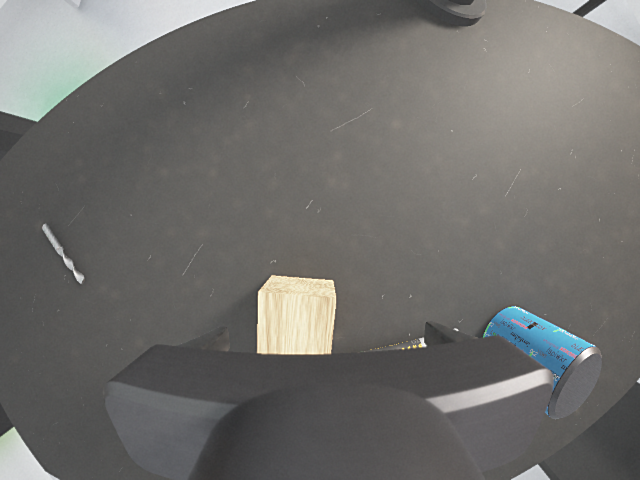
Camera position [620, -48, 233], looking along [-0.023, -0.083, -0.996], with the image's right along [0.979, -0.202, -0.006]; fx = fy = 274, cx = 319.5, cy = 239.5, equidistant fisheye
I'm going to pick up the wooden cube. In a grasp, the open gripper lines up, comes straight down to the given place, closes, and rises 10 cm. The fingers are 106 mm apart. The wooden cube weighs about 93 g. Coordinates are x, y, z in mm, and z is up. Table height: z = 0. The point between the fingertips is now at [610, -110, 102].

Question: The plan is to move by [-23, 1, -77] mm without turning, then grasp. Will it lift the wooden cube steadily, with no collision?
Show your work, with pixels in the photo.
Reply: Open fingertips: [232, 300] and [362, 299]
Their height above the table: 25 mm
Way in: clear.
The fingers overlap it by 28 mm from their tips.
Width at the pads: 54 mm
Once gripped, the pads press on it about 5° from head-on.
Weight: about 93 g
Center of mass: [298, 317], 14 mm horizontally from the middle of where it's gripped
The pads can hold that.
Answer: Yes.
